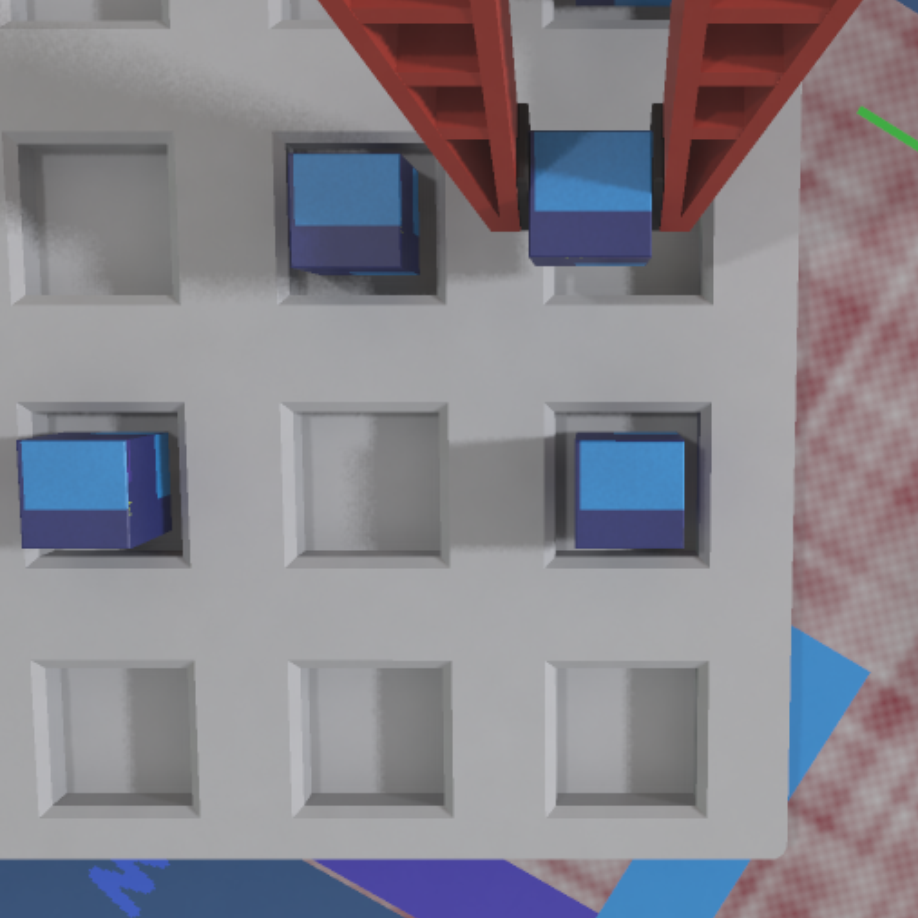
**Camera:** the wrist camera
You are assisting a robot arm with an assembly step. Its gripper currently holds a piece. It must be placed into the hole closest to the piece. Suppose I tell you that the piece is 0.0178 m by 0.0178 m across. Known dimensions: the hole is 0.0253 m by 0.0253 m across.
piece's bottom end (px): (590, 209)
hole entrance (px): (628, 218)
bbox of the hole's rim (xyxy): [553, 141, 704, 294]
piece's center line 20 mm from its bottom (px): (590, 196)
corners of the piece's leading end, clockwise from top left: (534, 152), (646, 152), (645, 266), (535, 266)
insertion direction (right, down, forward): [0.00, -0.13, 0.99]

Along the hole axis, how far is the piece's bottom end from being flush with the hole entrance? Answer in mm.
Unclear from nearly end-on: probably 0 to 15 mm. A side view would help.
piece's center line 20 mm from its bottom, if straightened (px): (589, 196)
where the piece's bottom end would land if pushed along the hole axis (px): (590, 216)
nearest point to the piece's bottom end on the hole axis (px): (630, 212)

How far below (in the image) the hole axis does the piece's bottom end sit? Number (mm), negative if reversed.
-0.4
